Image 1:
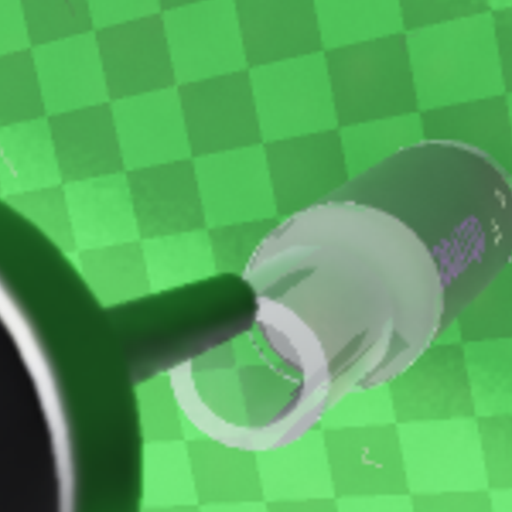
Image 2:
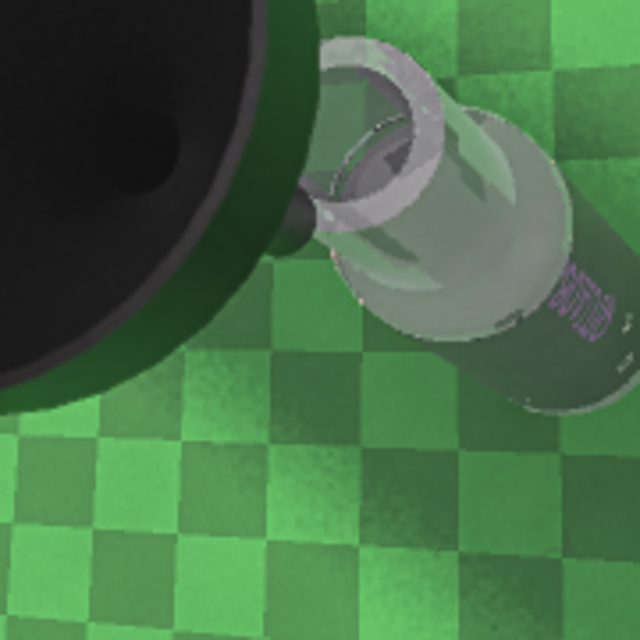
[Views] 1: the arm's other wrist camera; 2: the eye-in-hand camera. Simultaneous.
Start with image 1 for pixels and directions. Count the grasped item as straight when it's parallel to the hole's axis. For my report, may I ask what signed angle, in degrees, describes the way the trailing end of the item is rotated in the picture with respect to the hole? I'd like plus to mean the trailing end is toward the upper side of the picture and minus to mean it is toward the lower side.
+4°
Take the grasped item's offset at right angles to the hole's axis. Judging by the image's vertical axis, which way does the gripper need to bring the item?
Down
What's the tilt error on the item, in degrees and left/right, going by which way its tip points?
4° right
